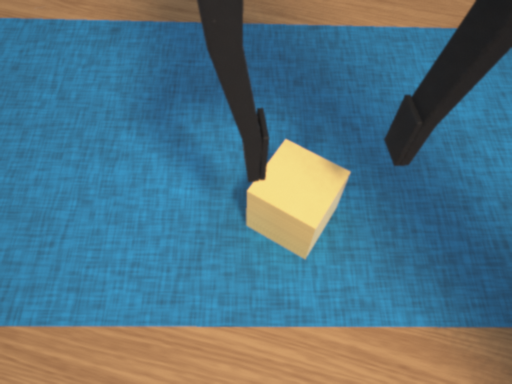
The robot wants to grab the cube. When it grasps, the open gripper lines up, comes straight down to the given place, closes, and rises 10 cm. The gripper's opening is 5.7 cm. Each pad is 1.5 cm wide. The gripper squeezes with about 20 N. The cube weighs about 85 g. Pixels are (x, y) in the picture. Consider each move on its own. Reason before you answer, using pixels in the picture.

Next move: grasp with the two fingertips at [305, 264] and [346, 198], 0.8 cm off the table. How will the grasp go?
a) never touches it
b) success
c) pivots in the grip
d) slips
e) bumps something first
Way in: clear.
The fingers overlap it by 3.7 cm from their tips.
Width at the pads: 4.5 cm
Once gripped, the pads press on it head-on.
Weight: about 85 g
Center of mass: [295, 200], 2.2 cm horizontally from the middle of where it's gripped
The pads can hold that.
Answer: b

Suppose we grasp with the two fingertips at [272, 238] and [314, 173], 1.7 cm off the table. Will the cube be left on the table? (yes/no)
Way in: clear.
The fingers overlap it by 2.9 cm from their tips.
Width at the pads: 4.5 cm
Once gripped, the pads press on it head-on.
Weight: about 85 g
Center of mass: [295, 200], 0.1 cm horizontally from the middle of where it's gripped
The pads can hold that.
Answer: no

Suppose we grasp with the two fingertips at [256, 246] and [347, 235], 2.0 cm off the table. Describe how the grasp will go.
Way in: clear.
The fingers overlap it by 2.5 cm from their tips.
They meet a corner or a slope.
That's too steep for friction to hold.
Answer: It slips out as the fingers close.

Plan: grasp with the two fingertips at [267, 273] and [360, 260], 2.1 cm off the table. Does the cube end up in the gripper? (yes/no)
Way in: clear.
Between the pads: nothing. They close 0.6 cm to the side of it.
Answer: no

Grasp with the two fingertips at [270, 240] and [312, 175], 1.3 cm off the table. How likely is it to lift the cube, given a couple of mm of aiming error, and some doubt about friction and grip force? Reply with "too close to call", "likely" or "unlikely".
Way in: clear.
The fingers overlap it by 3.2 cm from their tips.
Width at the pads: 4.5 cm
Once gripped, the pads press on it head-on.
Weight: about 85 g
Center of mass: [295, 200], 0.1 cm horizontally from the middle of where it's gripped
The pads can hold that.
Answer: likely

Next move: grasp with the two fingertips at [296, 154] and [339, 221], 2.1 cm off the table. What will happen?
Way in: clear.
The fingers overlap it by 2.5 cm from their tips.
They meet a corner or a slope.
That's too steep for friction to hold.
Answer: It slips out as the fingers close.
